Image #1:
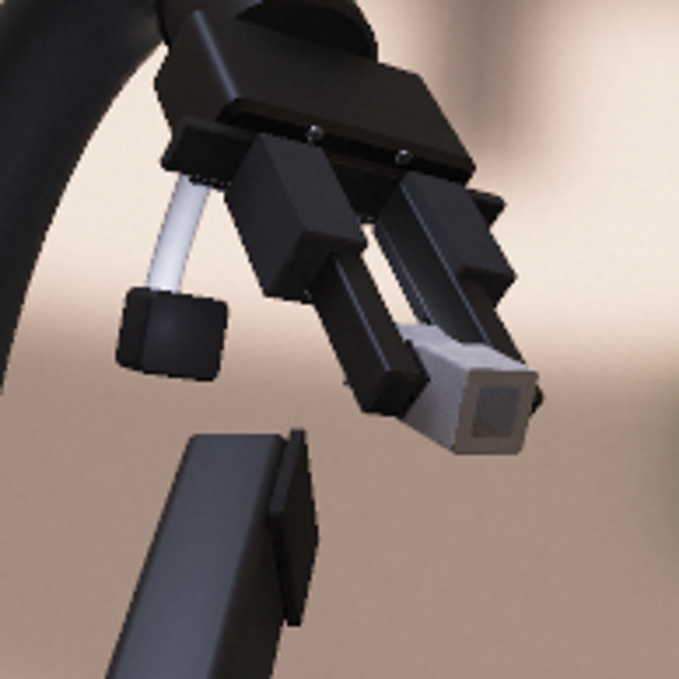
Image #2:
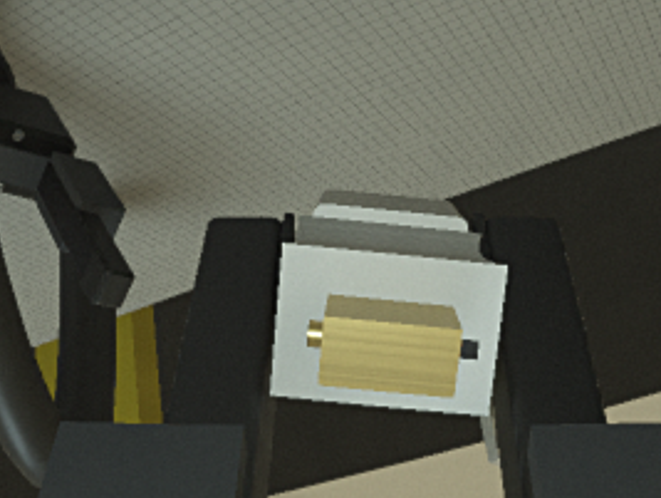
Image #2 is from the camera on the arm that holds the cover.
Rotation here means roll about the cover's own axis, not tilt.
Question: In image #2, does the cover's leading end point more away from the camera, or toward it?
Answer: away

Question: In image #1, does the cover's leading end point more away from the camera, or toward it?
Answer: toward

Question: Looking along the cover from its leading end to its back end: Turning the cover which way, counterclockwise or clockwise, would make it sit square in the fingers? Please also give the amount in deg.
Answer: clockwise, 5.8°
